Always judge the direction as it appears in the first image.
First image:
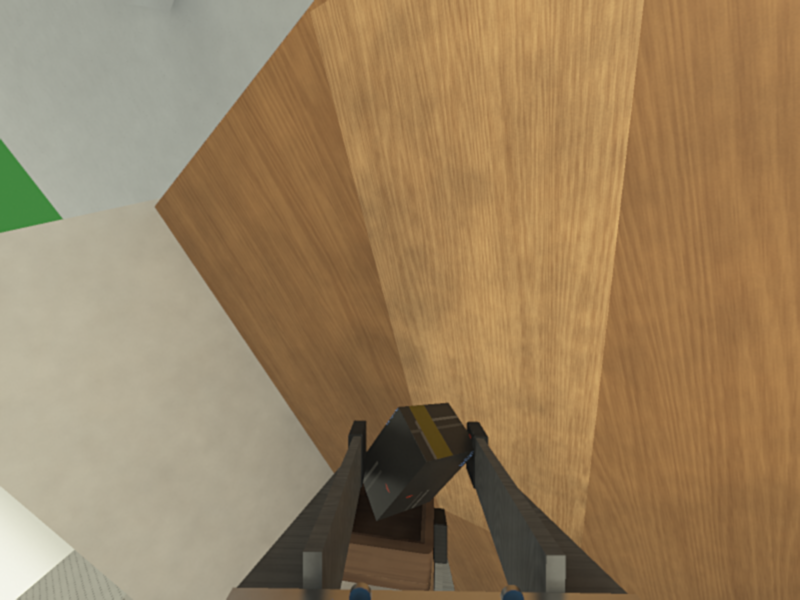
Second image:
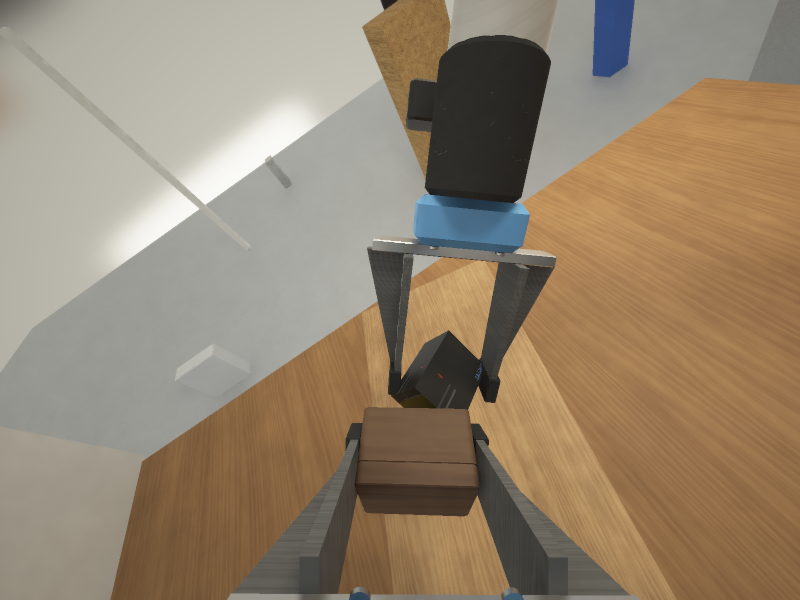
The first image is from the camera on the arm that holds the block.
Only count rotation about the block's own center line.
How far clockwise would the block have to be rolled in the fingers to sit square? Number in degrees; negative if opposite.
29.6
